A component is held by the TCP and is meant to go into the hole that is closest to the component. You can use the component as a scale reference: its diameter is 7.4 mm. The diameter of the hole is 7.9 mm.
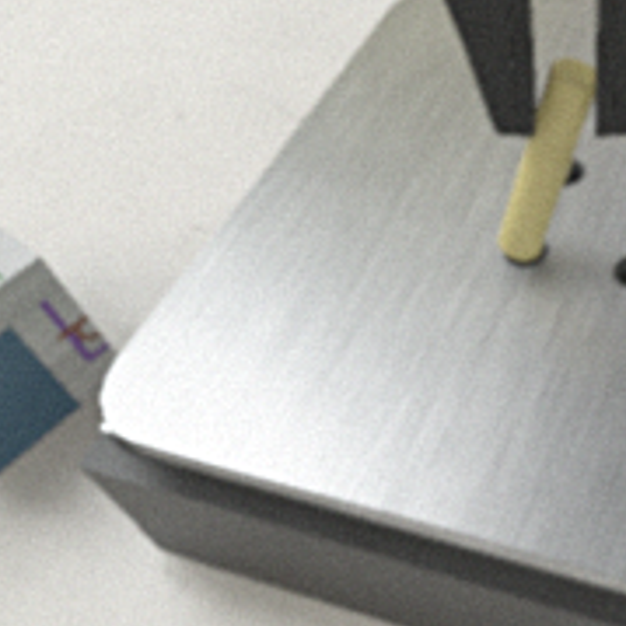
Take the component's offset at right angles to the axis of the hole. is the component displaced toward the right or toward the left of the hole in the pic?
toward the left
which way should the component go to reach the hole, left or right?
right
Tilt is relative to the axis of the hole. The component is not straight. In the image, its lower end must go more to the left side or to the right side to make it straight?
right
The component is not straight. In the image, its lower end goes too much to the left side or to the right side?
left
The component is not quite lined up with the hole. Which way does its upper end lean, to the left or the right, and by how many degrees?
To the right, 22°
